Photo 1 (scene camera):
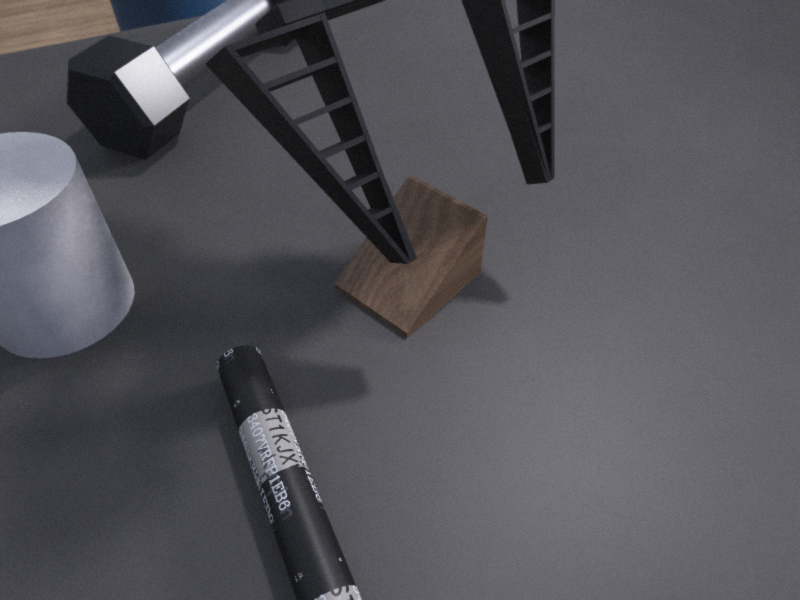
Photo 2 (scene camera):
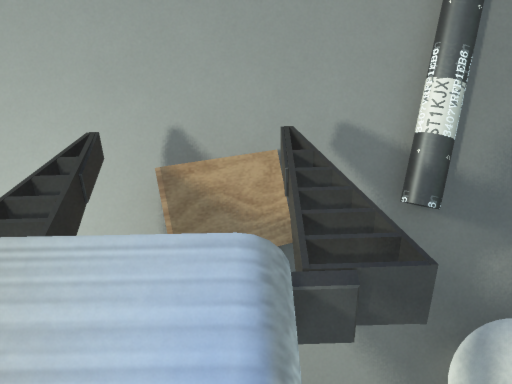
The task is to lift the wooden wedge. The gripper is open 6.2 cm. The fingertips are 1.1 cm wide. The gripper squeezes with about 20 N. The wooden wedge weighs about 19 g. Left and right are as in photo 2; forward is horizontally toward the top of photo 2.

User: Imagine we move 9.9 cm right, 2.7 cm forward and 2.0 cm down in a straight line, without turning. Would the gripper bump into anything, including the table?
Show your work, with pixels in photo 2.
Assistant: Path of the gripper's tip: (191, 142) to (455, 77)
Height above the table: 4.3 cm to 2.3 cm
Nothing is in the way.
Answer: No.
